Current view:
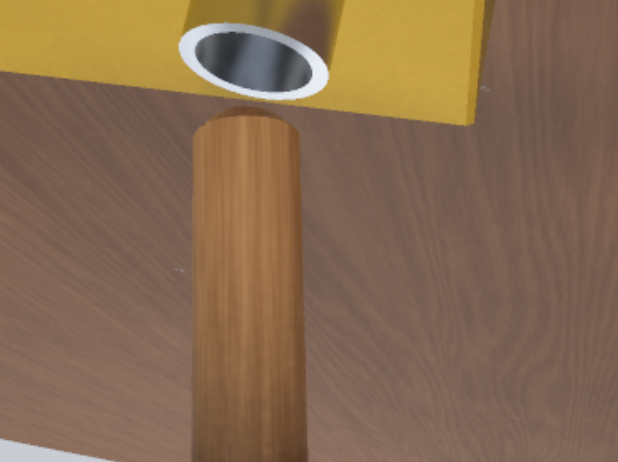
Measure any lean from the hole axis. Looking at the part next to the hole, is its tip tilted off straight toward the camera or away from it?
Its tip is tilted off away from the camera.
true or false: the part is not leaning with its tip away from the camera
false
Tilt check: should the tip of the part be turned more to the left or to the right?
right
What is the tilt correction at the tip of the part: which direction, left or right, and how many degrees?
Right, 12°
